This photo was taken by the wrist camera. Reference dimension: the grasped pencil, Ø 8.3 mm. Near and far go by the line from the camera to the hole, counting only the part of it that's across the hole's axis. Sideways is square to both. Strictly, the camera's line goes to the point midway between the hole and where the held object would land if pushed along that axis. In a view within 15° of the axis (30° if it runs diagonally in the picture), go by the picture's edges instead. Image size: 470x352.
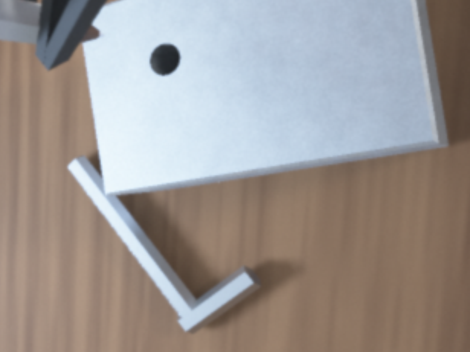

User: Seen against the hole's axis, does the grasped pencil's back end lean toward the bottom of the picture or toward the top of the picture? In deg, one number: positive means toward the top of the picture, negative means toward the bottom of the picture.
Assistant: -3
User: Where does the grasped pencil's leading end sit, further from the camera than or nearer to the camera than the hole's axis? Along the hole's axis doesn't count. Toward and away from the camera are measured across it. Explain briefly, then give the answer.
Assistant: Leading end at (103, 35), hole at (164, 59)
Gap along the axis ≈ 32.4 mm
Pushed straight in, it lands at (157, 52)
Its miss has a component of 9.3 px further from the camera
Scale that way ≈ 3.37 px/mm
Offset = 9.3 / 3.37 = 2.8 mm
=> further
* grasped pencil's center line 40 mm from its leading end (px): (17, 20)
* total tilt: 6°
